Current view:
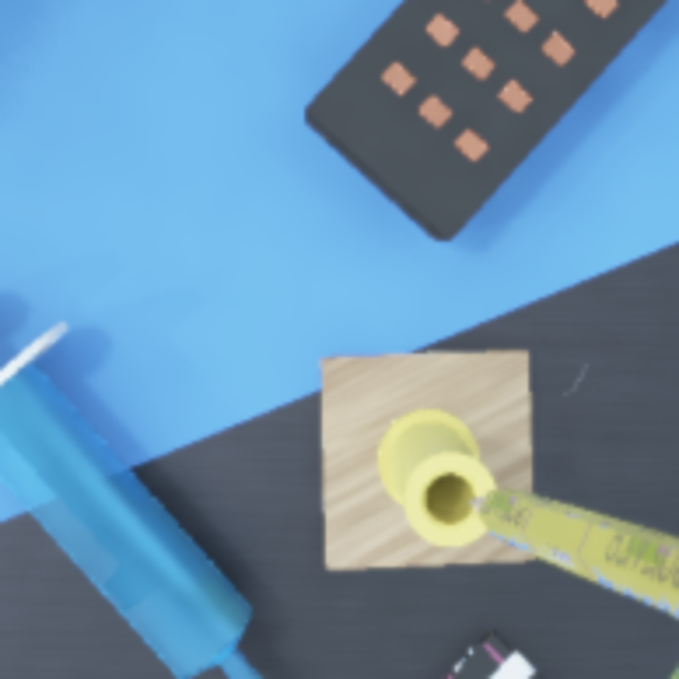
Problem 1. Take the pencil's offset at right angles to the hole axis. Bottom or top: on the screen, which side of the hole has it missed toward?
top
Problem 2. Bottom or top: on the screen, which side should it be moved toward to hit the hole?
bottom
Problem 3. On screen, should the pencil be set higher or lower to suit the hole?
lower
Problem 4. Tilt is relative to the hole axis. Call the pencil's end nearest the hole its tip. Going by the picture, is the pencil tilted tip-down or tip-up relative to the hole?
tip-down
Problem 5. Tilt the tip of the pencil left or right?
Right
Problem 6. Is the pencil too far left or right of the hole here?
right
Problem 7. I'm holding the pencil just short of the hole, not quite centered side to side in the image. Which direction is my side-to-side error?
Rightward.
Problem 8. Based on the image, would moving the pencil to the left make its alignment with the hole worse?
No
